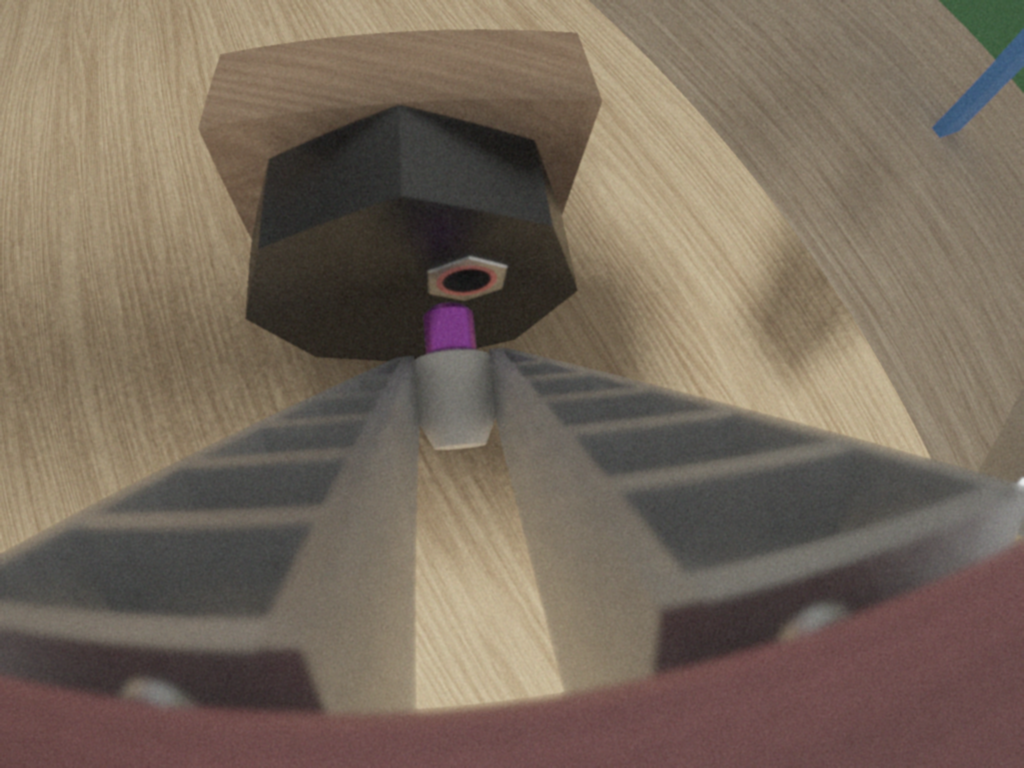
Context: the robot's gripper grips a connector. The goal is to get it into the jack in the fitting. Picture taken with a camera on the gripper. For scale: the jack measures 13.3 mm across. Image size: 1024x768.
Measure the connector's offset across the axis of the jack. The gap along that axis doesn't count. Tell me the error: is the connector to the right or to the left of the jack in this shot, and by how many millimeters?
To the left, 5.9 millimeters

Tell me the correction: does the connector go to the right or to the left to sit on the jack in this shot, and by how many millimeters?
To the right, 5.9 millimeters

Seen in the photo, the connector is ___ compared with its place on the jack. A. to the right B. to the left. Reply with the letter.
B

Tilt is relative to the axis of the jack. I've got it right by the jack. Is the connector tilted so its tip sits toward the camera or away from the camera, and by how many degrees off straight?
Tip toward the camera, 7°
